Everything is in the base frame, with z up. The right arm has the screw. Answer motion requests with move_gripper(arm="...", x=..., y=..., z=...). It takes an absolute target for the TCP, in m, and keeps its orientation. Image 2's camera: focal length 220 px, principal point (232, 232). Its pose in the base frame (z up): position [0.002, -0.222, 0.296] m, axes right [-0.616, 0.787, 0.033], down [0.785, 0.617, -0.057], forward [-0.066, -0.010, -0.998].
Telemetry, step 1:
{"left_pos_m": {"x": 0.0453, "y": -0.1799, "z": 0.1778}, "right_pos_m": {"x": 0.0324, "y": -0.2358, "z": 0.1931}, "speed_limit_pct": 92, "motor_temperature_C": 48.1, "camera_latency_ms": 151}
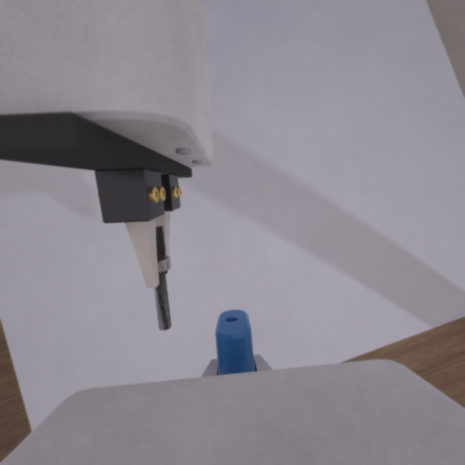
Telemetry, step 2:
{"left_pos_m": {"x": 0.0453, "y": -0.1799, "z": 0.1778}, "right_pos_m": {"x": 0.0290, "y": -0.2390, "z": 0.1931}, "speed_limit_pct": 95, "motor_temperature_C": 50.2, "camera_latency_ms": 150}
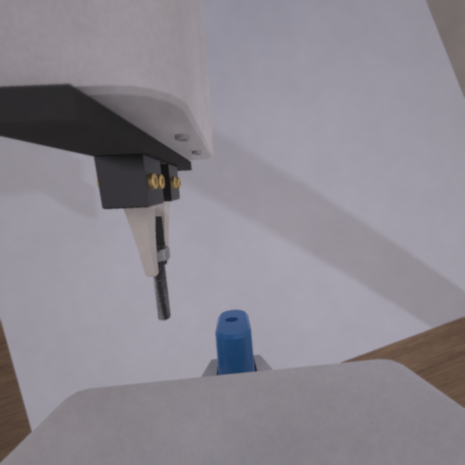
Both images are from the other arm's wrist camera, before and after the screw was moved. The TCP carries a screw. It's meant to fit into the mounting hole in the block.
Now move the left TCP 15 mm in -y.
move_gripper(arm="left", x=0.0453, y=-0.1949, z=0.1778)
